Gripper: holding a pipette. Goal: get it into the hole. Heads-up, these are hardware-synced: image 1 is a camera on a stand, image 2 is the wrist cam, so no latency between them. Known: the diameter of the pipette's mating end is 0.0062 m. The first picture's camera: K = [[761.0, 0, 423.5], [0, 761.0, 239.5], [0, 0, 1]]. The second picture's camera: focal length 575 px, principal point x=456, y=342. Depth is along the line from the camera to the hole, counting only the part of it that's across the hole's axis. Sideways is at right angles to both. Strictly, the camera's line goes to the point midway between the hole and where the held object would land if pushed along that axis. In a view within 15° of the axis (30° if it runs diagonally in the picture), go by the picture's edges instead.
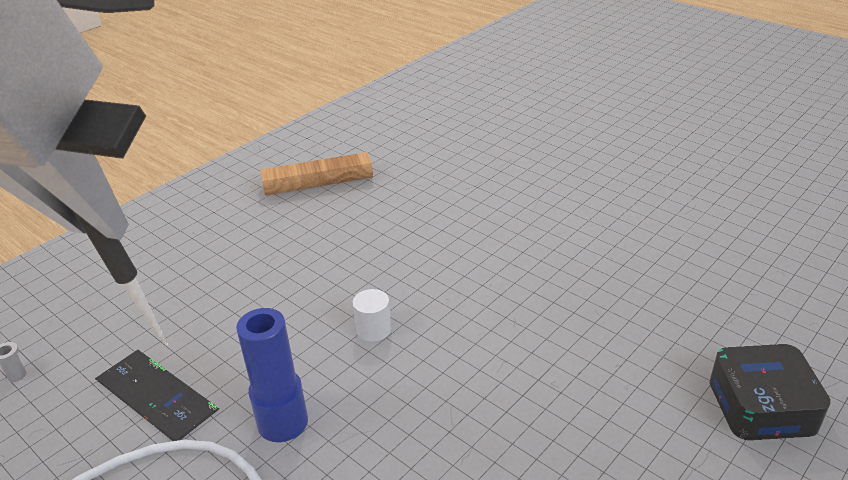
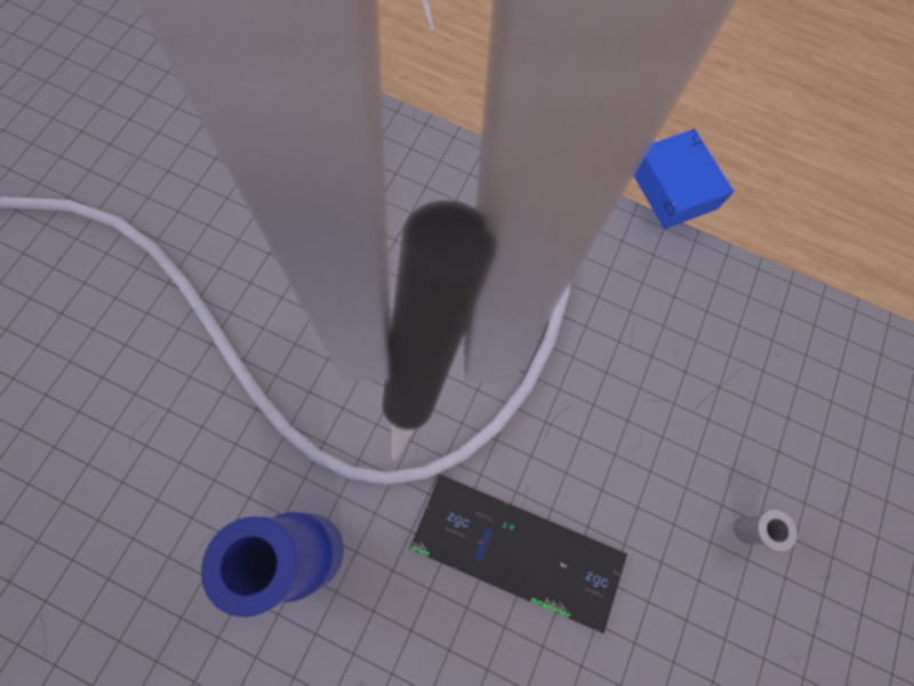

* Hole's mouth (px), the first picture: x=260, y=323
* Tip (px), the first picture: x=166, y=344
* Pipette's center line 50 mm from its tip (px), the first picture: x=121, y=267
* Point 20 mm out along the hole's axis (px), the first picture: x=253, y=291
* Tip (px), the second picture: x=394, y=457
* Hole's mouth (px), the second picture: x=248, y=565
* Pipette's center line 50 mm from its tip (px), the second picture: x=410, y=396
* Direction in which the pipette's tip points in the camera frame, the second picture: [-0.15, 0.40, 0.90]
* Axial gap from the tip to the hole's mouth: 2.3 mm
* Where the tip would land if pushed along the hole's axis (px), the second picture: x=395, y=458
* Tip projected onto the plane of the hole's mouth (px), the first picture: x=167, y=348

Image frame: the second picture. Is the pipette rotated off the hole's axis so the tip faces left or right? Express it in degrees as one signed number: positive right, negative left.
-6

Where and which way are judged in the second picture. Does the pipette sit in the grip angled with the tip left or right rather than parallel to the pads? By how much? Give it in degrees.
Left, 6°

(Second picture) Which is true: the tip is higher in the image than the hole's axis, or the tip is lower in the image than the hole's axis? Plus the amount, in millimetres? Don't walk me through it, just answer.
Higher, 26.1 mm

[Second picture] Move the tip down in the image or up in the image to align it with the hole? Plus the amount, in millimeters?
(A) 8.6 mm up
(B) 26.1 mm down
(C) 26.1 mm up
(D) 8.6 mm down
B

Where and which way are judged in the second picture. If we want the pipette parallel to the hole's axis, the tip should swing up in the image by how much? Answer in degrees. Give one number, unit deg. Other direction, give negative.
+6
